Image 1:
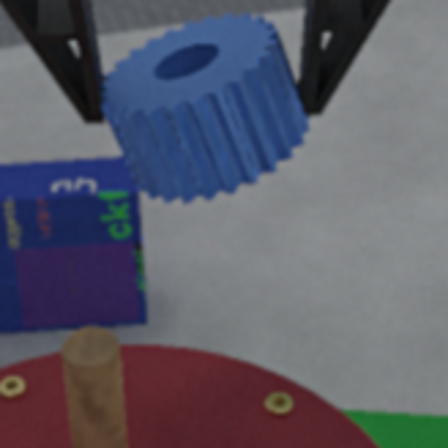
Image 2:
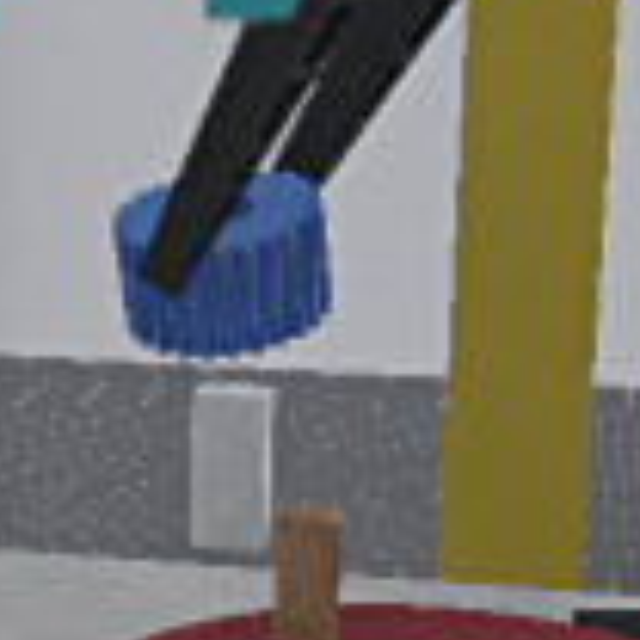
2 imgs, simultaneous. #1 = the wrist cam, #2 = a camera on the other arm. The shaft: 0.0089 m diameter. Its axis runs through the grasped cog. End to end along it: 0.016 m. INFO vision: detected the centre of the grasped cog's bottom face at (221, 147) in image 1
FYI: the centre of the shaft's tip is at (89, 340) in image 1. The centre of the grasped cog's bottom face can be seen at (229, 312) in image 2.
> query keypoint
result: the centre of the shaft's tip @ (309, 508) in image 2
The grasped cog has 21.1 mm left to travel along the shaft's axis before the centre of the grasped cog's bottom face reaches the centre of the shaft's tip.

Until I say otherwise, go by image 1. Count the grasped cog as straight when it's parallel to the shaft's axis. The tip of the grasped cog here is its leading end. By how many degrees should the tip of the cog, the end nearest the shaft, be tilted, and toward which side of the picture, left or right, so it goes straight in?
18° to the left
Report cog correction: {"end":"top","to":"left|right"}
{"end":"top","to":"right"}
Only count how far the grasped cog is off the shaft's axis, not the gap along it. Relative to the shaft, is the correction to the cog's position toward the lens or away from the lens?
Toward the lens
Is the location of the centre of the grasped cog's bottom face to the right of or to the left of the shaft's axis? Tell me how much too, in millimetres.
Right, 22.1 mm
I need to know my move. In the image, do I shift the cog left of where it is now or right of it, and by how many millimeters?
Left of it, 22.1 mm
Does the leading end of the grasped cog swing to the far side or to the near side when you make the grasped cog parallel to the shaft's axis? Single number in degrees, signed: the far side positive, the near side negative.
2
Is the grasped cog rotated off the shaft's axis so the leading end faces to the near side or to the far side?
Near side
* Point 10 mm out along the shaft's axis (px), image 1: (84, 287)
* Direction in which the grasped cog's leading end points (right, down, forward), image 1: [0.34, 0.84, 0.42]
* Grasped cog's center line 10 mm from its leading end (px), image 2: (221, 249)
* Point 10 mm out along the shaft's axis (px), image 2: (311, 434)
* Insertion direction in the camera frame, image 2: [0.00, 0.97, 0.24]
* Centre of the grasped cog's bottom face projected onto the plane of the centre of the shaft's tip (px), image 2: (226, 456)
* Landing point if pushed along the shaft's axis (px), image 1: (224, 256)
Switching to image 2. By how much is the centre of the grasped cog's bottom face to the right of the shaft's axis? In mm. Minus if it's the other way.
-11.6
